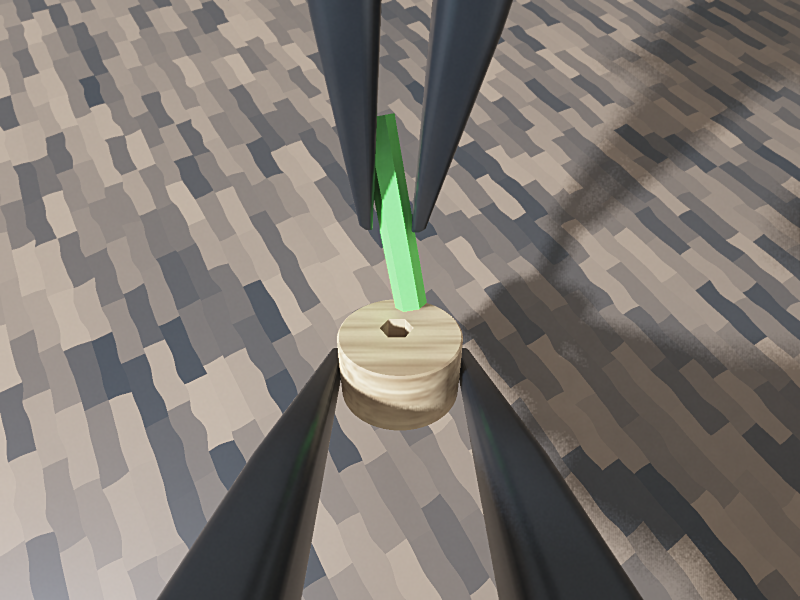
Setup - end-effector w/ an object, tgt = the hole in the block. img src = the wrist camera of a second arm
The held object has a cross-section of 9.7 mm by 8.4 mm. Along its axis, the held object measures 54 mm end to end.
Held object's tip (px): x=411, y=305
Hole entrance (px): x=396, y=328
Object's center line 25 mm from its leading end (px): x=396, y=225
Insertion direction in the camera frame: [0.00, 0.83, 0.56]
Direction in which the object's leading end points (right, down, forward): [0.18, 0.91, 0.37]
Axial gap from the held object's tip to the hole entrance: 2.4 mm
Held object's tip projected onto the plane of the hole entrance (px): x=411, y=311
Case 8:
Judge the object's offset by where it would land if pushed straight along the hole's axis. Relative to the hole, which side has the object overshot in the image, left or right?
Right
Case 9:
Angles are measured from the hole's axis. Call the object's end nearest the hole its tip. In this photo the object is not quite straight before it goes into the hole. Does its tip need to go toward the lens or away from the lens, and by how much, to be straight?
Away from the lens, 12.3°
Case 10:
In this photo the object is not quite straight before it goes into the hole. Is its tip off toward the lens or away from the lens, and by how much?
Toward the lens, 12.3°
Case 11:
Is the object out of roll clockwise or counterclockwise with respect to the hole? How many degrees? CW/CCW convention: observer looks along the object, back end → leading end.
1.2 degrees counterclockwise
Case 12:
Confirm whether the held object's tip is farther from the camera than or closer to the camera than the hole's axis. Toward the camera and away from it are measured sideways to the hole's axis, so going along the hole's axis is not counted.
Farther
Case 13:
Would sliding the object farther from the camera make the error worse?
Yes
